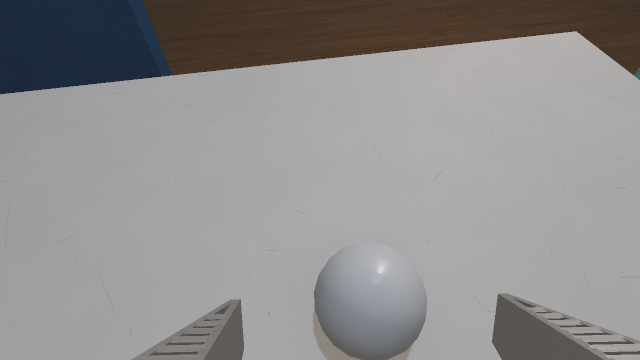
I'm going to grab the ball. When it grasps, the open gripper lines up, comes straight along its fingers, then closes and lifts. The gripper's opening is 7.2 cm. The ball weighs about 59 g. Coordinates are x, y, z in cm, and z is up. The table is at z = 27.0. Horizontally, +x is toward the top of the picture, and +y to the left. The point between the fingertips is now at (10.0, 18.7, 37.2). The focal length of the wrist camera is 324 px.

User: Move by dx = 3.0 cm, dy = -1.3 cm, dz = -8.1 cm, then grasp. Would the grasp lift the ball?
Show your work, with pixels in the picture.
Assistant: Open fingertips: (303, 301) and (436, 298)
Their height above the table: 2.2 cm
Way in: clear.
The fingers overlap it by 3.4 cm from their tips.
Width at the pads: 5.6 cm
Once gripped, the pads press on it head-on.
Weight: about 59 g
Center of mass: (369, 298)
The pads can hold that.
Answer: Yes.

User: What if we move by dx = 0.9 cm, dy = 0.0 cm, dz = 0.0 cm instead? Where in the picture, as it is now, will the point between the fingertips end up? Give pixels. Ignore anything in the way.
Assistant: (366, 288)

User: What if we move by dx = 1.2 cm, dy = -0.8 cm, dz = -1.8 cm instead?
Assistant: (383, 297)

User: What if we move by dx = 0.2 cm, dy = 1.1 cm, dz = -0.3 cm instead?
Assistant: (332, 316)
